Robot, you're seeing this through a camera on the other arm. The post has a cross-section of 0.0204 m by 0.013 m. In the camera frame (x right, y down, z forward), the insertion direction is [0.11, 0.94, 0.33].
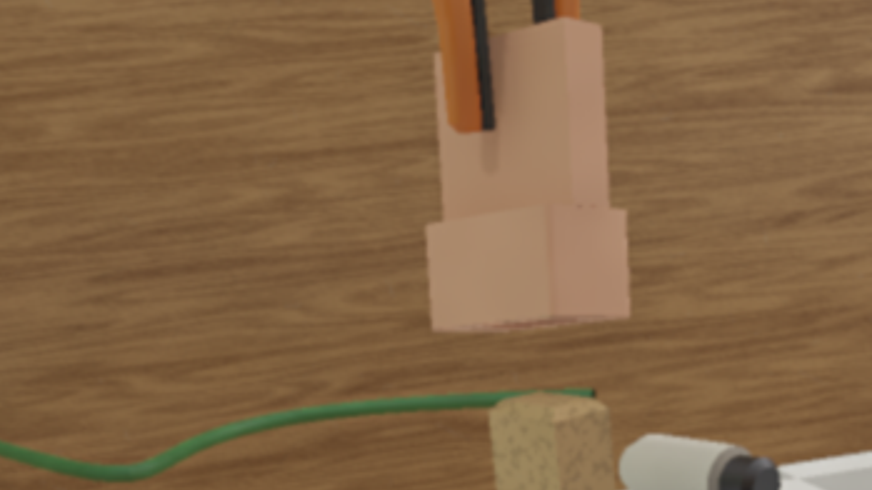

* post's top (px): (547, 399)
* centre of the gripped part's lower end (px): (530, 324)
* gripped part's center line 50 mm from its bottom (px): (515, 43)
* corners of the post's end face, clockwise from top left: (502, 400), (539, 391), (593, 398), (554, 408)
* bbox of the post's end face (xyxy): [502, 391, 593, 408]
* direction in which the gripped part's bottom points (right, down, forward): [0.06, 0.99, 0.15]
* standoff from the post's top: 13.9 mm
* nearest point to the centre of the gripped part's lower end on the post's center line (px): (540, 325)
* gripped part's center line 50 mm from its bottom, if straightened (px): (503, 37)

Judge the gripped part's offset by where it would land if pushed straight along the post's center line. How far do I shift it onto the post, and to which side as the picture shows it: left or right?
1.9 mm to the right

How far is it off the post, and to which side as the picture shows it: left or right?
1.9 mm to the left

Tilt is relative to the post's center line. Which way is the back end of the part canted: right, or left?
It's canted right.

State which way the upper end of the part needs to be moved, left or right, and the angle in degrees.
Left, 2 degrees

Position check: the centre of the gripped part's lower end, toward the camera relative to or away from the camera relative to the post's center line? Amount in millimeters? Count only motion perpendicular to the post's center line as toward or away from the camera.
Hard to tell from this view: somewhere between 1.0 mm toward and 11.0 mm away. A closer look or another angle would help.

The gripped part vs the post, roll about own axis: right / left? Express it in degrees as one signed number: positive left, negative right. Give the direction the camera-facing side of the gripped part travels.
-13

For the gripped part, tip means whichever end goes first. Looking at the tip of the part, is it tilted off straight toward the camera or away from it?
Toward

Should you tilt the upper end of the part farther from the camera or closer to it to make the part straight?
closer

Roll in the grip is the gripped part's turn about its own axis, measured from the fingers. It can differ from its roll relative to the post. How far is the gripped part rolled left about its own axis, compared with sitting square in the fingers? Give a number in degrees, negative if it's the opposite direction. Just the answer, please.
-14
